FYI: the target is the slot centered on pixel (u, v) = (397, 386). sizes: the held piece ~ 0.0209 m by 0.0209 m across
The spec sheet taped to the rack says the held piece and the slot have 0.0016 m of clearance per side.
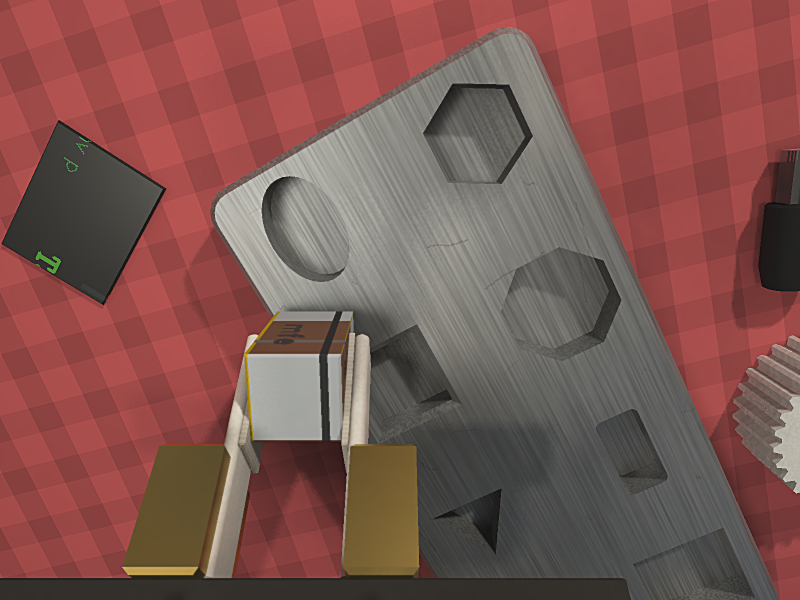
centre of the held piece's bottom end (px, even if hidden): (316, 346)
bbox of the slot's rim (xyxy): [340, 333, 452, 436]
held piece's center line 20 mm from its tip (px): (305, 373)
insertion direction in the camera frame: [0.03, -0.27, 0.96]
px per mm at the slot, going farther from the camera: 3.2
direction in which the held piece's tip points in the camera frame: [0.00, -0.25, 0.97]
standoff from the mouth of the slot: 3 mm
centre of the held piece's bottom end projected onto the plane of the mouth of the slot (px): (318, 342)
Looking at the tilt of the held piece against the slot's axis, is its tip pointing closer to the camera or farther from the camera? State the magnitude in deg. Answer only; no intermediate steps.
1° farther
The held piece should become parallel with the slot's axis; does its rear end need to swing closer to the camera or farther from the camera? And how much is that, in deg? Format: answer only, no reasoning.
1° farther
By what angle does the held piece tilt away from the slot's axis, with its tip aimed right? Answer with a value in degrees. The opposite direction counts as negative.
-1
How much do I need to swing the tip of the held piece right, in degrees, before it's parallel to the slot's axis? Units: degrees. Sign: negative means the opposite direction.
1
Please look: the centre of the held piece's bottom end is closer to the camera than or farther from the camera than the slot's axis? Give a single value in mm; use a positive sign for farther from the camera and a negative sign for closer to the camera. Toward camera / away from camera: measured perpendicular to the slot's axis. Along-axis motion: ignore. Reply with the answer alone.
-7
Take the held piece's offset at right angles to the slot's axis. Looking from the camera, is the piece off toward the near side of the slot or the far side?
Near side
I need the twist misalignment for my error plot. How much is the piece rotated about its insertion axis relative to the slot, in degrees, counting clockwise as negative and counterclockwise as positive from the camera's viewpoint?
-29°
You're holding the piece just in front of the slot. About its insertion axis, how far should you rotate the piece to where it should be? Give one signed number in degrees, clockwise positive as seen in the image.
-29°
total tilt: 2°
